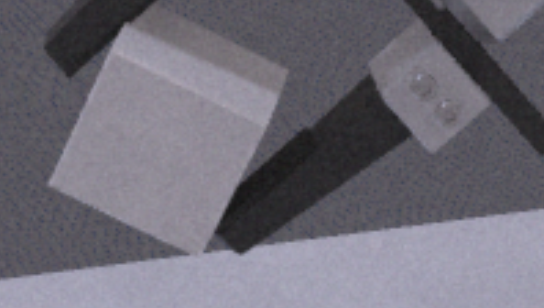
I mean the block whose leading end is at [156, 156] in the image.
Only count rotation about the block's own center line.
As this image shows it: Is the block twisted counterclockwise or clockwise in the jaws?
Counterclockwise
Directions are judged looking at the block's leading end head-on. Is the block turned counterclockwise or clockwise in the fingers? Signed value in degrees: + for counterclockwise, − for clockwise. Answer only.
23
